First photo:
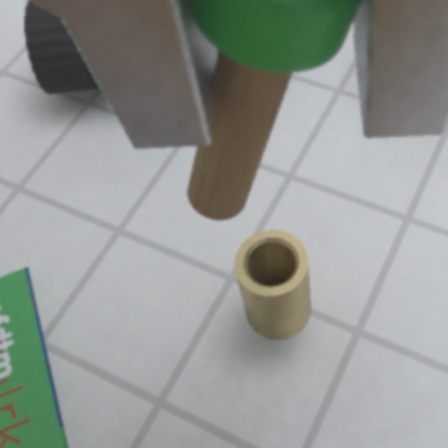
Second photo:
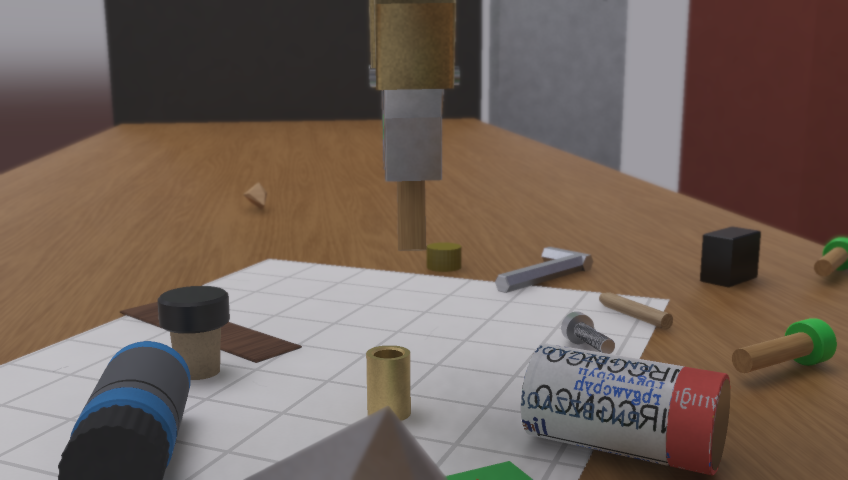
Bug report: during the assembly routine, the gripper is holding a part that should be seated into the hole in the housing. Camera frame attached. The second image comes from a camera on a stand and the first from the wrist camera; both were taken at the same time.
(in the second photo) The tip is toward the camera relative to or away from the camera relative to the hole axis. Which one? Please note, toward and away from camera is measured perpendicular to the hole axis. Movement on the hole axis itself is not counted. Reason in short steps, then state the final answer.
The second photo: tip at [412, 250], hole at [388, 352]
The first photo: tip at [217, 194], hole at [271, 261]
Let g be the gap along the axis, d the offset away from the second photo's camera, and s the offset to the right in the second photo
s ≈ 7.2 mm
In the second photo it looks 28.6 mm out along the axis: 0.94 g + 0.34 d - 0.01 s = 28.6
In the first photo it looks -5.7 mm across the axis (right is positive): 0.99 d - 0.17 s = -5.7
Solving: g = 32.1 mm, d = -4.5 mm
Answer: Toward

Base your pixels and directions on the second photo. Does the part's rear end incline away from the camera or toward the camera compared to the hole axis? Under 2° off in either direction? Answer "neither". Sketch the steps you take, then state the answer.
If it were straight, the part would be seen about 77° from end-on
It's seen about 94° from end-on
Its rear end leans 94 - 77 = 17° away from the camera, so its tip points toward the camera
Answer: Away

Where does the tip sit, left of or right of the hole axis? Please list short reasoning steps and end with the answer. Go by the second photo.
Tip at [412, 250], hole at [388, 352]
Gap along the axis ≈ 32.0 mm
Pushed straight in, it lands at [412, 357]
Its miss has a component of 24.6 px right
Scale that way ≈ 3.41 px/mm
Offset = 24.6 / 3.41 = 7.2 mm
Answer: Right

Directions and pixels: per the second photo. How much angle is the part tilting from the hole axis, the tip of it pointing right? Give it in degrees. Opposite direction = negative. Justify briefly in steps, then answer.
Tip at [412, 250]
10 mm back along its center line: [411, 215]
If it were straight, that would be at [411, 215]
The difference has a component of 0.2 px left
At about 3.55 px/mm, that's 0.2 / 3.55 = 0.1 mm
Its rear end leans asin(0.1 / 10) = 1° that way, so its tip points right
Answer: 1

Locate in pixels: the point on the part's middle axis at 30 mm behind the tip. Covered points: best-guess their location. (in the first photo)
[265, 28]

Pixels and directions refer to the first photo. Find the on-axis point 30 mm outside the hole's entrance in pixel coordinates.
[255, 159]

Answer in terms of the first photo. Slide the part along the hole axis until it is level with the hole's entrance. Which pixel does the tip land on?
[243, 299]

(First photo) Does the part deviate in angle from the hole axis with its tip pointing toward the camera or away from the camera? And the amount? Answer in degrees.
Away, 4°

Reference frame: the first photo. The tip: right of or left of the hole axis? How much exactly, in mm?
Left, 6.0 mm

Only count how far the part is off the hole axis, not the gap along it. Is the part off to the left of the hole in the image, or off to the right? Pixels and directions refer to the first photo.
It's off to the left.
